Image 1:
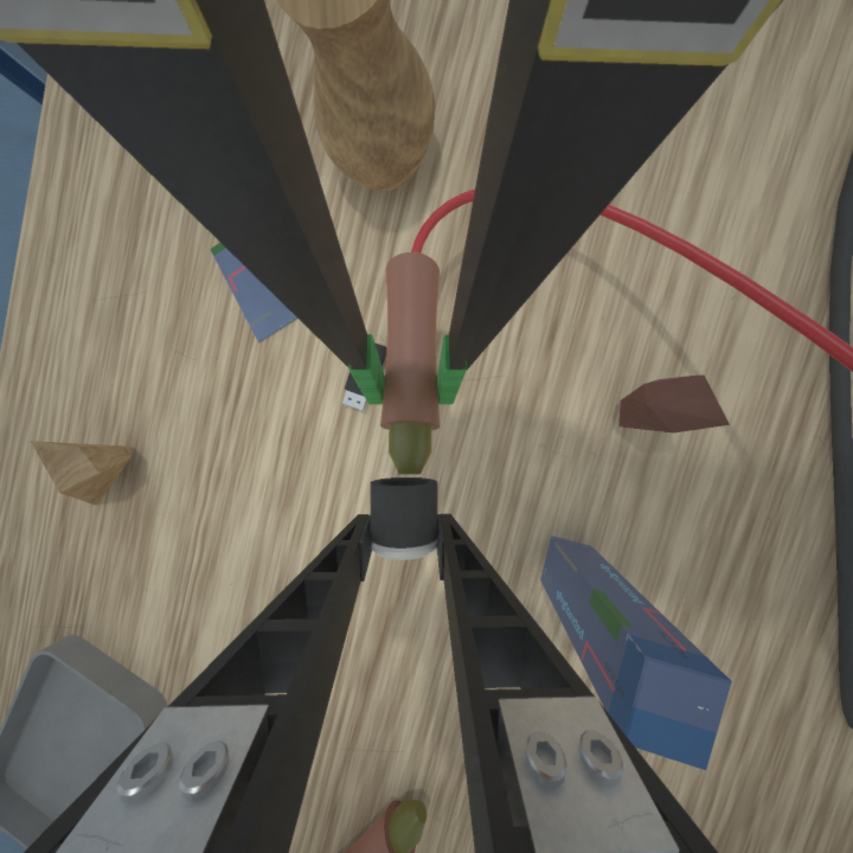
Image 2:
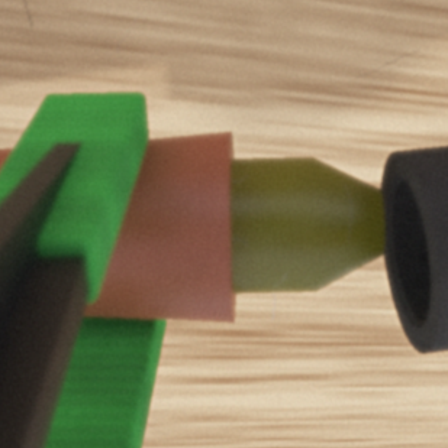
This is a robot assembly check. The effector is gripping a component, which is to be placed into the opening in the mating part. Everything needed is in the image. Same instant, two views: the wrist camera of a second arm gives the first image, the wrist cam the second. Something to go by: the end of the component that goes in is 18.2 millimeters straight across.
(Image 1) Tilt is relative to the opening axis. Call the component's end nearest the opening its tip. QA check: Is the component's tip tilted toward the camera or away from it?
The tip is tilted 9° toward the camera.
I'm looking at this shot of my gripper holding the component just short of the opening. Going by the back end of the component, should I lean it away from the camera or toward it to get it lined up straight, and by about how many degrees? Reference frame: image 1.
Toward the camera, 9°
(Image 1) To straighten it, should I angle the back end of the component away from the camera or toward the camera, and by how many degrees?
Toward the camera, 9 degrees
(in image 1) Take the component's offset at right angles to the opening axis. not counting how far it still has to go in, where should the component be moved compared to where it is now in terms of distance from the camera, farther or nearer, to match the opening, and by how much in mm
nearer, 4.5 mm
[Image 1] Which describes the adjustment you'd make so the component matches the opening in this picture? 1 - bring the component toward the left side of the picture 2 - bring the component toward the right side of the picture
1
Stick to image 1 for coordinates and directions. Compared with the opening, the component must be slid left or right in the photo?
Left
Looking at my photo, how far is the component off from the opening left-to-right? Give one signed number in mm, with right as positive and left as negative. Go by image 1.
+2.1 mm
